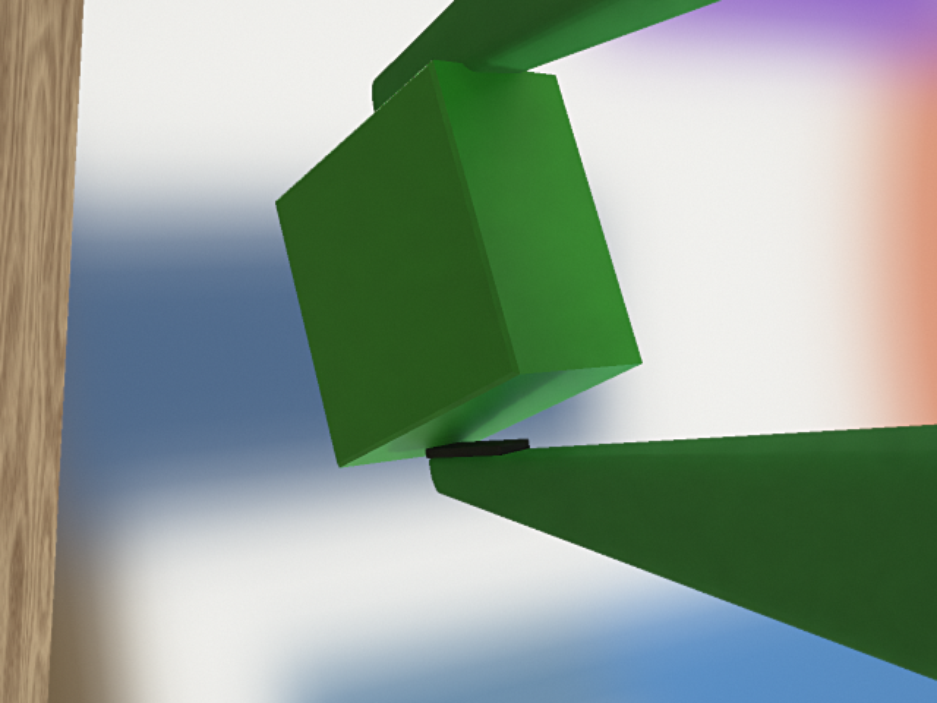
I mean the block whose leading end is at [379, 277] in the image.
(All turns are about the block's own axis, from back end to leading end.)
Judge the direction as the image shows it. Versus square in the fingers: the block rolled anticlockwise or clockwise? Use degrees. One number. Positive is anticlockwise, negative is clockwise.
14
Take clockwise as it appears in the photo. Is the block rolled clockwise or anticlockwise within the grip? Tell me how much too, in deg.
Anticlockwise, 14°
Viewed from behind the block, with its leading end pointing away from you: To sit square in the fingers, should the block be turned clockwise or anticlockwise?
Anticlockwise
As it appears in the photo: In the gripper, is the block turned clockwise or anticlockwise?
Anticlockwise
